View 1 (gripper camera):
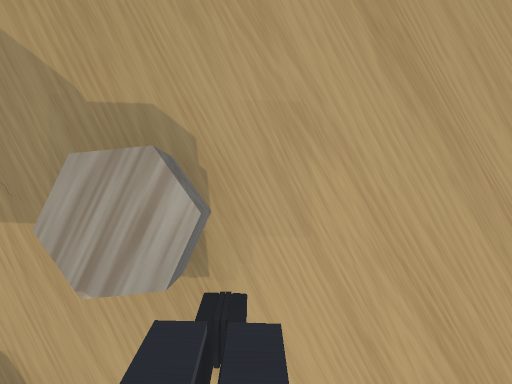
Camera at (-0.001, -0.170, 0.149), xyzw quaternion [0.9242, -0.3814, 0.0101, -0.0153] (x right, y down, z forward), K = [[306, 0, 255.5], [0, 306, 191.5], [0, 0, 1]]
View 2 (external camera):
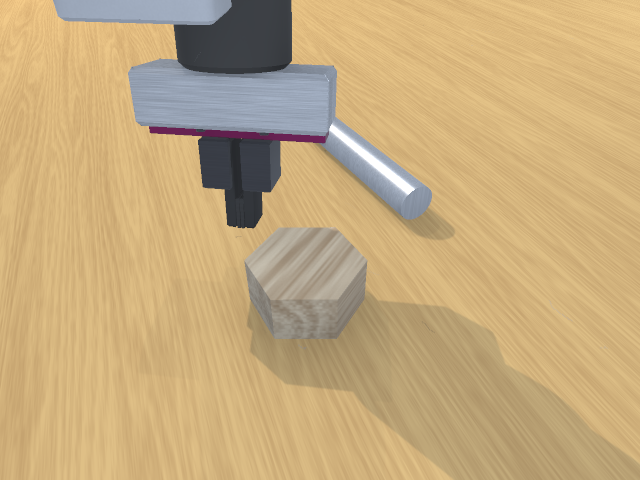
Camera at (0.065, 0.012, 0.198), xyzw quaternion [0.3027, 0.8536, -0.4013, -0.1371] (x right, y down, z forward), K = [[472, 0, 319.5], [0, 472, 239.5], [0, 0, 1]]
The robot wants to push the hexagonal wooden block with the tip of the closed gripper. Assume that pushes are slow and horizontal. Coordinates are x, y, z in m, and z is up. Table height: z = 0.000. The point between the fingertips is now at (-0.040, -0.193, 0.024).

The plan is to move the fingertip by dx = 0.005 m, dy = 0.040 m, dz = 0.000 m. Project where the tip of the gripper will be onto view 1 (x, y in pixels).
(164, 233)

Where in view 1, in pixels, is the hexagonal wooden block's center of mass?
(132, 219)

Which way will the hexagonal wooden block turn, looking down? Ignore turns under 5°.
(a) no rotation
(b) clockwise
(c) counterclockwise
c

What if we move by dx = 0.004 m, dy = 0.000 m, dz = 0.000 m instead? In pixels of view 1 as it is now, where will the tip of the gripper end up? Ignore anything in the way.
(233, 305)

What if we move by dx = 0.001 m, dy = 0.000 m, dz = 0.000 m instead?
(227, 311)

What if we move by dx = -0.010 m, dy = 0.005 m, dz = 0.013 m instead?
(191, 336)

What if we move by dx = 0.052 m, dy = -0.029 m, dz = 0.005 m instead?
(372, 275)
